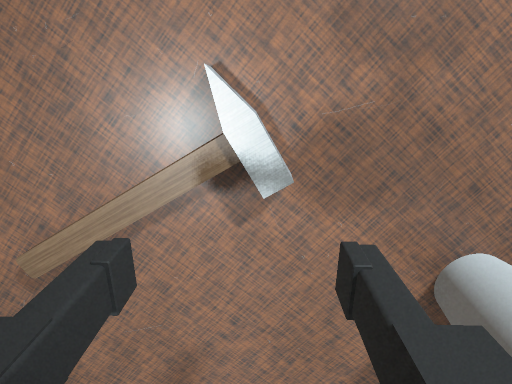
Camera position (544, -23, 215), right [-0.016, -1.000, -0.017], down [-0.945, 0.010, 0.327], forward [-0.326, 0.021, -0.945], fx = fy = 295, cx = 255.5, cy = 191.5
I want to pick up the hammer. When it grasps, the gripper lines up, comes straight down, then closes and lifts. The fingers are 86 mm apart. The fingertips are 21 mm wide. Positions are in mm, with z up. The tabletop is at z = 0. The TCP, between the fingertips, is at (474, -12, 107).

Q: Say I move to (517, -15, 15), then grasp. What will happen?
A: It's held firmly, and lifts cleanly.
